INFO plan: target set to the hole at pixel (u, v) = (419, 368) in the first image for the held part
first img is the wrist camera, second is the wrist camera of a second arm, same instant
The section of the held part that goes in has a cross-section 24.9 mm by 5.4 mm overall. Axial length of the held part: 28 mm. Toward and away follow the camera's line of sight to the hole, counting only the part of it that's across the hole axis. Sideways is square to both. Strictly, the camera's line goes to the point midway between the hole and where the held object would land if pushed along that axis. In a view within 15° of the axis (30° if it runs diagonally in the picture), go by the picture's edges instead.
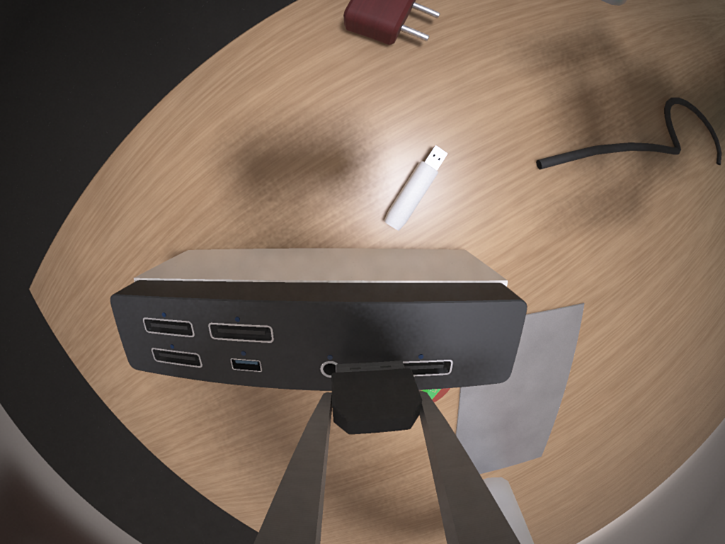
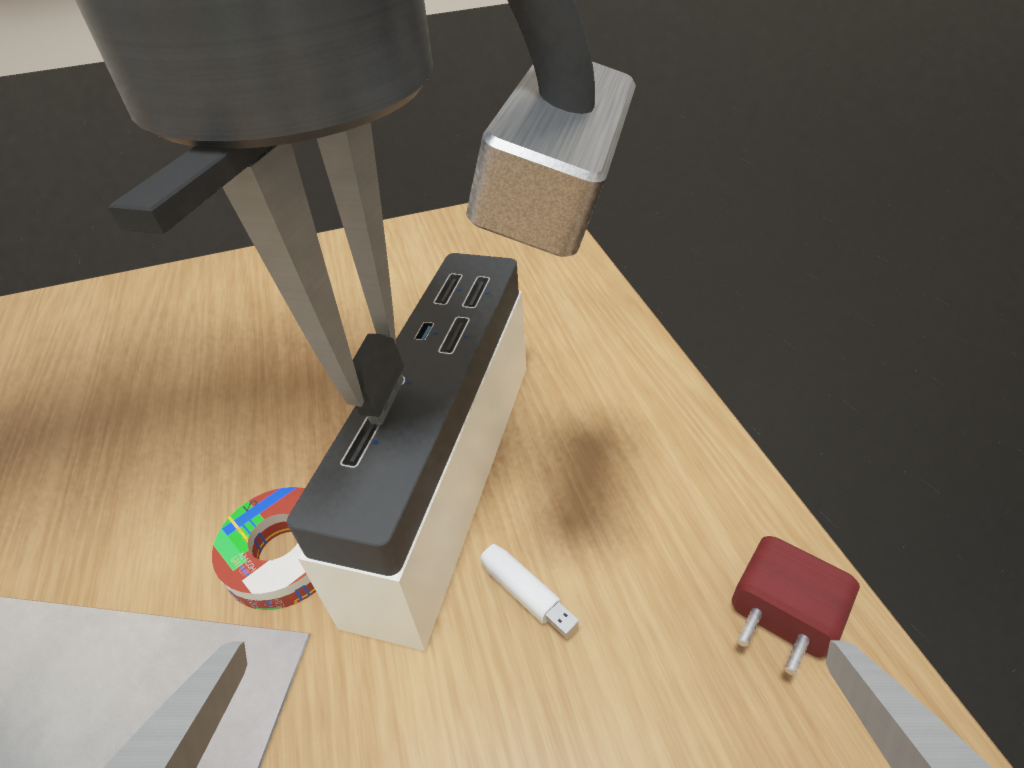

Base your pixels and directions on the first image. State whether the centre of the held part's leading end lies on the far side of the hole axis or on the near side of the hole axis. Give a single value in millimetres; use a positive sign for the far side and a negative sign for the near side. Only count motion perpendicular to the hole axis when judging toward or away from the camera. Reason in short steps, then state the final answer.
The first image: leading end at (369, 367), hole at (419, 368)
The second image: leading end at (387, 400), hole at (362, 440)
Let g be the gap along the axis, d the offset away from the first image's camera, and s the offset to the right in the first image
s ≈ -18.6 mm
In the first image it looks -5.6 mm out along the axis: 0.6 g + 0.79 d + 0.1 s = -5.6
In the second image it looks 14.6 mm across the axis (right is positive): -0.89 d - 0.45 s = 14.6
Solving: g = 3.0 mm, d = -7.0 mm
Answer: -7.0

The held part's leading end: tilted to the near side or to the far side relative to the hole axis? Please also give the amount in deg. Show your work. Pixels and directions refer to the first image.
If it were straight, the held part would be seen about 35° from end-on
It's seen about 40° from end-on
Its back end leans 40 - 35 = 5° to the far side, so its leading end points to the near side
Answer: Near side, 5°

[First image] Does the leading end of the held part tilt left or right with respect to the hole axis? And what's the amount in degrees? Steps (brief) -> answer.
Leading end at (369, 367)
20 mm back along its center line: (376, 406)
If it were straight, that would be at (371, 403)
The difference has a component of 4.3 px right
At about 3.14 px/mm, that's 4.3 / 3.14 = 1.4 mm
Its back end leans asin(1.4 / 20) = 4° that way, so its leading end points left
Answer: Left, 4°

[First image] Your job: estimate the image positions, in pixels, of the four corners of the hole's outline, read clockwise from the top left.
(387, 363), (451, 360), (449, 373), (386, 375)

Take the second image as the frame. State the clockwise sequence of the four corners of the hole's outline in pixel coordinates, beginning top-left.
(368, 415), (382, 418), (355, 466), (341, 464)

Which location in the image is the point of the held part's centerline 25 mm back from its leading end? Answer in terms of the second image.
(368, 358)

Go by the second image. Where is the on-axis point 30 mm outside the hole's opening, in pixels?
(343, 385)

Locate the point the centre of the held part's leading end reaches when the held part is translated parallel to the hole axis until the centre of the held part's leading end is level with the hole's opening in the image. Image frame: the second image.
(389, 406)

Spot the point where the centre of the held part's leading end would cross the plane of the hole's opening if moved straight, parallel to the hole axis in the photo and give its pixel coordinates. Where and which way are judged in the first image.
(369, 363)

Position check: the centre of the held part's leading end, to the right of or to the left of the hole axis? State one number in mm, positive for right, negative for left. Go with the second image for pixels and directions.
14.1

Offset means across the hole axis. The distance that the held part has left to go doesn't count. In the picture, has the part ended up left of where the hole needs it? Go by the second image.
No
